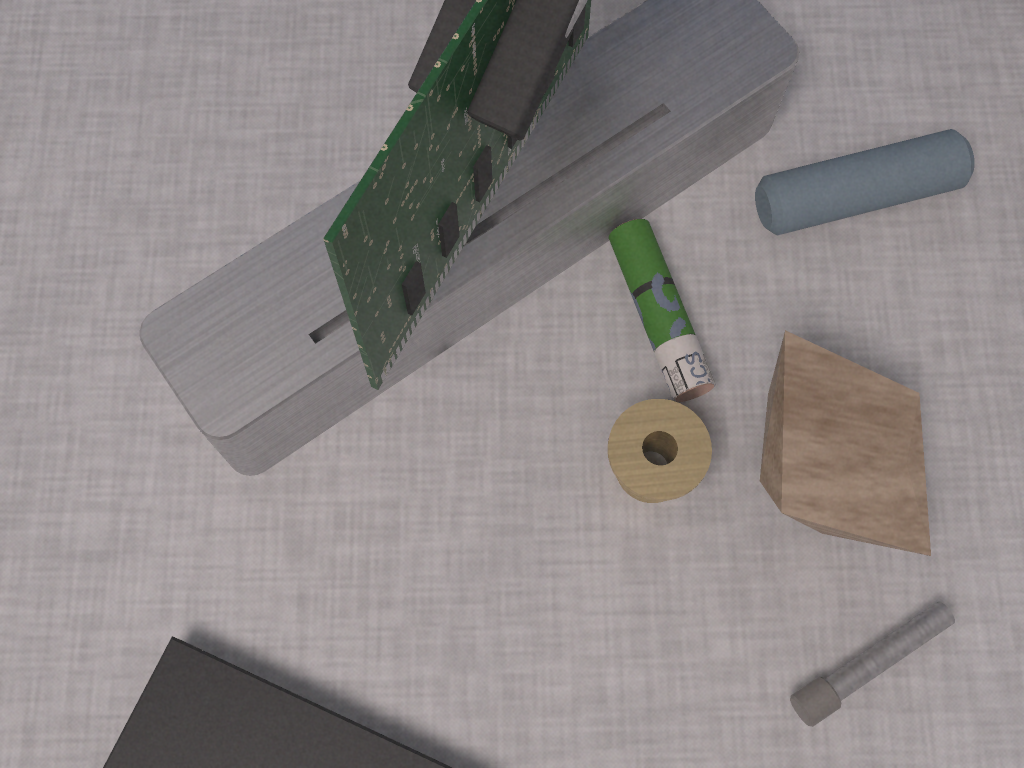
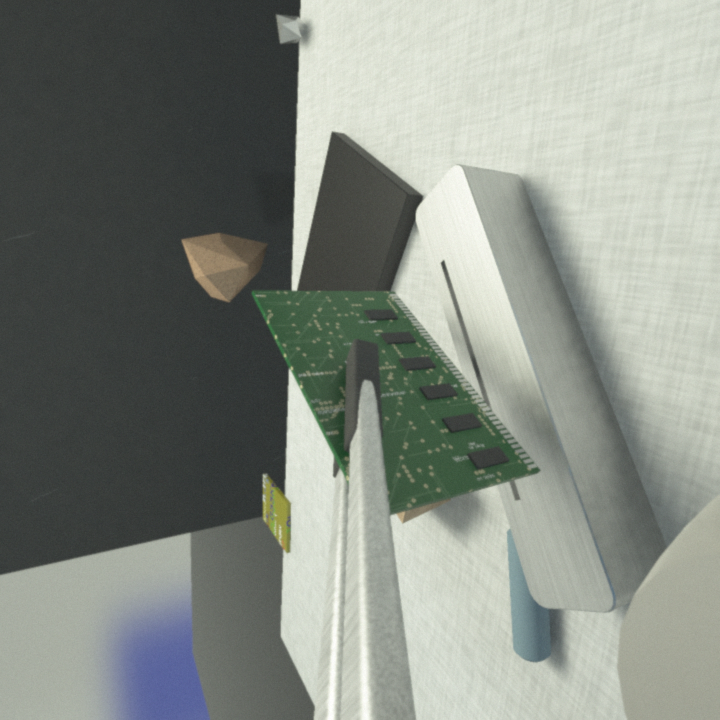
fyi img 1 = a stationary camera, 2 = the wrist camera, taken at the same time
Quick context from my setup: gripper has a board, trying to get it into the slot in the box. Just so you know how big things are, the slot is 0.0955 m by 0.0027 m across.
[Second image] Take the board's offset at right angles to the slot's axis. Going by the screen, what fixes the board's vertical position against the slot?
Bring it lower
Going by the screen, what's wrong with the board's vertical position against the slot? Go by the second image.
It's high
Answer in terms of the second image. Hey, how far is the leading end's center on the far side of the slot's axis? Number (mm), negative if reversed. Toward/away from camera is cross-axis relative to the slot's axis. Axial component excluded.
0.3
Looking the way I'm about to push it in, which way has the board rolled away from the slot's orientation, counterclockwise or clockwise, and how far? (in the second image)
Counterclockwise, 26.8°.
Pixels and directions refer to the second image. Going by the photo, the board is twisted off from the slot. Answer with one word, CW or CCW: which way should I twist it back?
CW
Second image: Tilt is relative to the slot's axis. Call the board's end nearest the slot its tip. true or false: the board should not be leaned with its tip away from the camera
true
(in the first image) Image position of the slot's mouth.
[495, 219]
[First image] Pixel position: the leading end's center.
[485, 202]
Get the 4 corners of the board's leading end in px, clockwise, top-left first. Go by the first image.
[576, 42], [583, 45], [384, 380], [377, 377]
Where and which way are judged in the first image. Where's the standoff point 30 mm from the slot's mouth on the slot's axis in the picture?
[493, 151]
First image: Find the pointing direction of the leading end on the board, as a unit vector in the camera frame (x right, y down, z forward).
[0.01, 0.36, 0.93]
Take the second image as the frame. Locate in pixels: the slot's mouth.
[477, 371]
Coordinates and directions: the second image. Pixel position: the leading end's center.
[455, 367]
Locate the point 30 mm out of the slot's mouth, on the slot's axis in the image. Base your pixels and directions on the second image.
[411, 377]
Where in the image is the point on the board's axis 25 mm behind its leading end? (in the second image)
[400, 373]
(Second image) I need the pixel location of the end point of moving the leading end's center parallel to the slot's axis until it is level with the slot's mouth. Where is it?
[476, 366]
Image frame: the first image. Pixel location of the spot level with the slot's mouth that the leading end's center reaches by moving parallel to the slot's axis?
[486, 223]
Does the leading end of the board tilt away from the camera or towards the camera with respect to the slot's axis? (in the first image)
Towards
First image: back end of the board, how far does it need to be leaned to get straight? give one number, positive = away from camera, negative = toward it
-2.6°
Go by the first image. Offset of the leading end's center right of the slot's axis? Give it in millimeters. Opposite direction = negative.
-1.9
